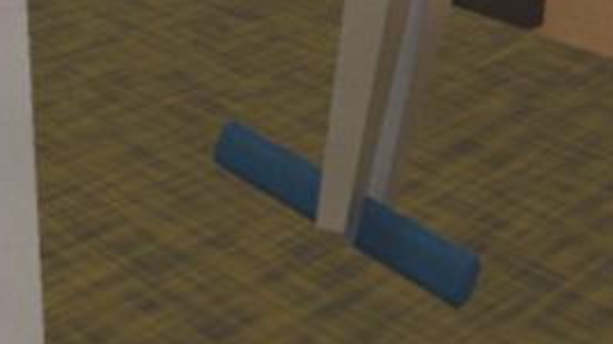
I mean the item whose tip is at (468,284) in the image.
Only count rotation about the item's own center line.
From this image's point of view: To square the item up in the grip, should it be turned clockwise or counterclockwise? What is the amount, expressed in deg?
Clockwise, 18°
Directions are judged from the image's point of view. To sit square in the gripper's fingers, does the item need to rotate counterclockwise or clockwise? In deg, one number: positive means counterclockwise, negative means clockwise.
-18
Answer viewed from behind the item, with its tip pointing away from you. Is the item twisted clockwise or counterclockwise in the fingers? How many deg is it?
Clockwise, 18°
